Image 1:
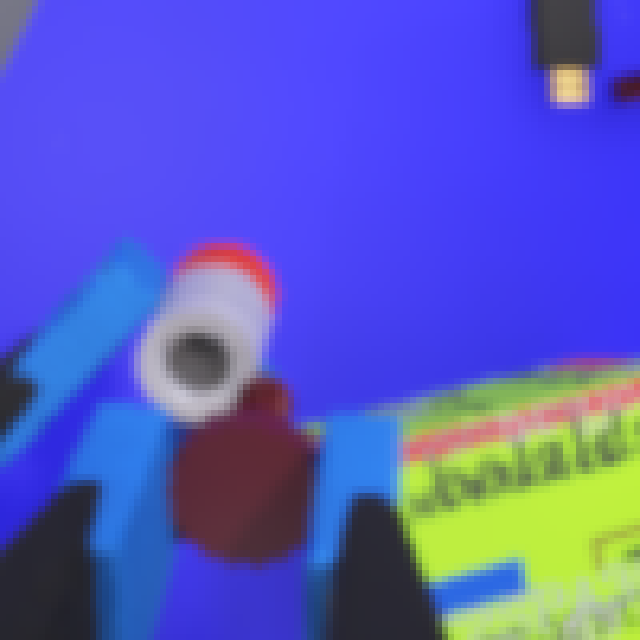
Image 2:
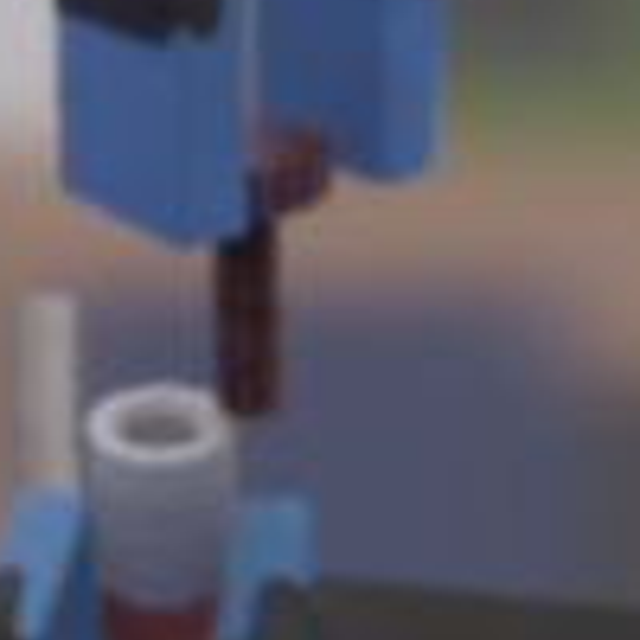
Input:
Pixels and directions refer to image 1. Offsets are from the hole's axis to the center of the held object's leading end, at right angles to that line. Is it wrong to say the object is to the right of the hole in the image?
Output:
No

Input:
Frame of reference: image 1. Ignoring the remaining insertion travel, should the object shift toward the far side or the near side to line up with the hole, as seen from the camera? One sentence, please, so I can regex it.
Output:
It should shift toward the near side.

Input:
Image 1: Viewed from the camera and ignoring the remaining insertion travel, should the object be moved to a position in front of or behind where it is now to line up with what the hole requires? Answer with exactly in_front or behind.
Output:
in_front

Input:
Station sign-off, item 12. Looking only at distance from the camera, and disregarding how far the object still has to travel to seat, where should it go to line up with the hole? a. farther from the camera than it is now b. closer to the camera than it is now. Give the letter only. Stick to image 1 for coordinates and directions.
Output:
b
